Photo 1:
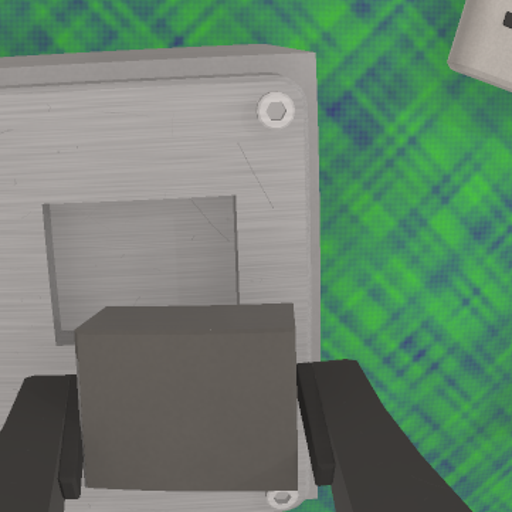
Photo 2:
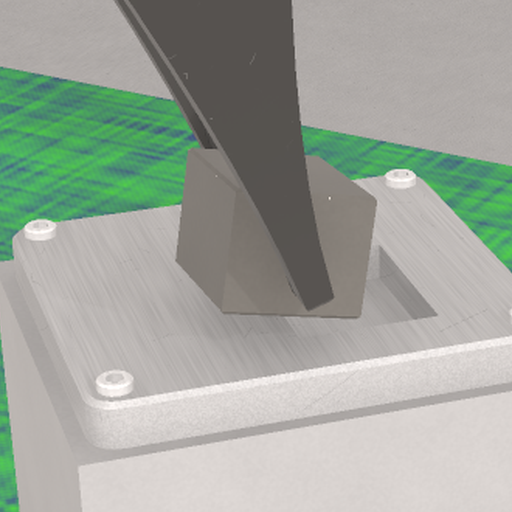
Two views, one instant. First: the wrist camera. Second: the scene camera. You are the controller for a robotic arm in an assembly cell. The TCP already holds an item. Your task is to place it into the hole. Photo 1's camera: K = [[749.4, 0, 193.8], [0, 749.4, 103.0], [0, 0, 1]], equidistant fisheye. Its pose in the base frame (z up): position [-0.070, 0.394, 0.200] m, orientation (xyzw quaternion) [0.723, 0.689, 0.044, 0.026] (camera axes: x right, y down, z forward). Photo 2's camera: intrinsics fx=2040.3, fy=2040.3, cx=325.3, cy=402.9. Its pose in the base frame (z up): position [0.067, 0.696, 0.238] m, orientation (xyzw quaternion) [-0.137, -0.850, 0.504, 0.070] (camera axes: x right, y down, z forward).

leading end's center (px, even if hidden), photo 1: (201, 375)
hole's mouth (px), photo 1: (143, 273)
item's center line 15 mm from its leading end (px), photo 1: (190, 402)
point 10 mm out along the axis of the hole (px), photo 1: (140, 295)
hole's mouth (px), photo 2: (340, 289)
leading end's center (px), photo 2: (265, 291)
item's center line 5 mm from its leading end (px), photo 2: (268, 262)
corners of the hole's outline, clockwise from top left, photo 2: (248, 264), (379, 244), (438, 315), (298, 338)
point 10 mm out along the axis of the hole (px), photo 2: (340, 237)
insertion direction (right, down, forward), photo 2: [0.02, 0.88, 0.48]
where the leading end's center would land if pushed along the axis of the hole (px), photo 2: (266, 324)
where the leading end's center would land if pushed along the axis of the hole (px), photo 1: (200, 359)

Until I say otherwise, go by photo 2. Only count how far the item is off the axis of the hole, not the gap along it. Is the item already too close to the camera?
Yes

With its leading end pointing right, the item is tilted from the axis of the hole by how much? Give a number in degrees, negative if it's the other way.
-9

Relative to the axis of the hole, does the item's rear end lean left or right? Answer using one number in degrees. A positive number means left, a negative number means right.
-9

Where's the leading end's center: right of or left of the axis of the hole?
left

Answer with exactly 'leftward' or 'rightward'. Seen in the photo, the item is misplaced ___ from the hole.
leftward

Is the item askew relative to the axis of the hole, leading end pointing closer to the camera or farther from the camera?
closer

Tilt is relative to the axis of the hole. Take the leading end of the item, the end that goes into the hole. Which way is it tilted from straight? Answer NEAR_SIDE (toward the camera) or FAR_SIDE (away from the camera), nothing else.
NEAR_SIDE

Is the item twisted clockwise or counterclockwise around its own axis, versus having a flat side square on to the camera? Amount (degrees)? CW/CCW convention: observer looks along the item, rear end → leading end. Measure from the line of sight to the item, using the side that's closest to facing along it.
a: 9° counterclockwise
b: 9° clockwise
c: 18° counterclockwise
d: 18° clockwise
c

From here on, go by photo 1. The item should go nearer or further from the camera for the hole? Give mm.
Nearer, 15.6 mm.

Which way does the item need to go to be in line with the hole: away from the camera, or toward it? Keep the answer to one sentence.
It needs to go toward the camera.
